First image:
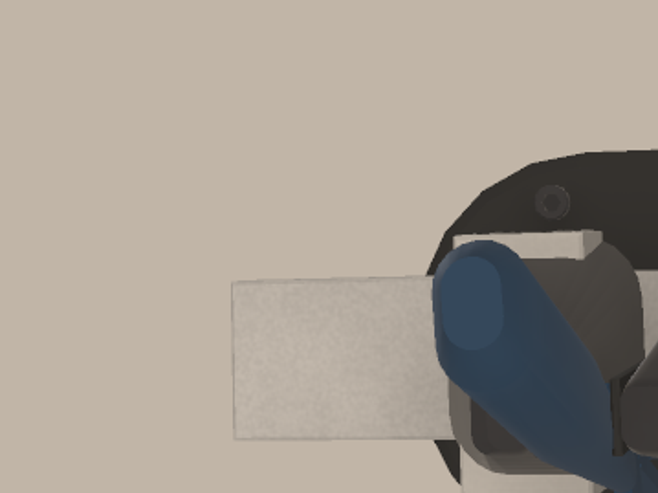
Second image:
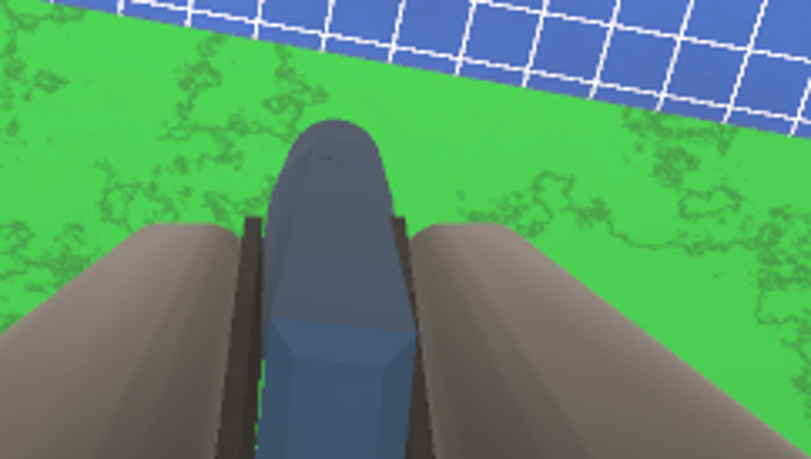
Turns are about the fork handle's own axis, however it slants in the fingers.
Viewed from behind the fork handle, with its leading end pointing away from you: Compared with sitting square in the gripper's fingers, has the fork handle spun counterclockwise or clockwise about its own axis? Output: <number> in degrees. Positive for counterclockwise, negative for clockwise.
-6

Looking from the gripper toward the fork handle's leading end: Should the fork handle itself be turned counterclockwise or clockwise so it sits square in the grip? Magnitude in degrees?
Counterclockwise, 6°

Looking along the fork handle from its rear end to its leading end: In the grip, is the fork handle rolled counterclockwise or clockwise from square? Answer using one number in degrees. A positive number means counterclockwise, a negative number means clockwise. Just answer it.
-6
